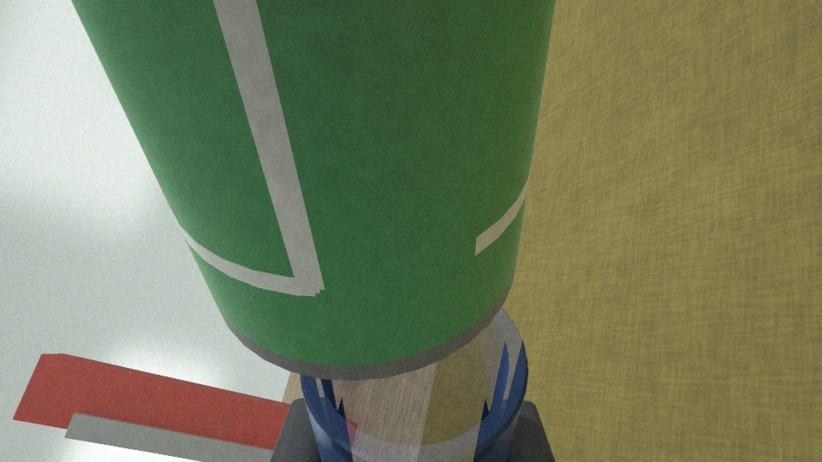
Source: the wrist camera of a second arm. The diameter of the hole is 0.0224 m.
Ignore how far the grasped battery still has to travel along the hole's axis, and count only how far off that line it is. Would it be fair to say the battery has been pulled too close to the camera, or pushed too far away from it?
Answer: pulled

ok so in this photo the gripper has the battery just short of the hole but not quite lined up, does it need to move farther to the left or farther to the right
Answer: farther to the right

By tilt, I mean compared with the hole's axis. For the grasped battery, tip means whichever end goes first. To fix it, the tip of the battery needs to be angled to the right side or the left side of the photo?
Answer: It needs to be angled to the left side.
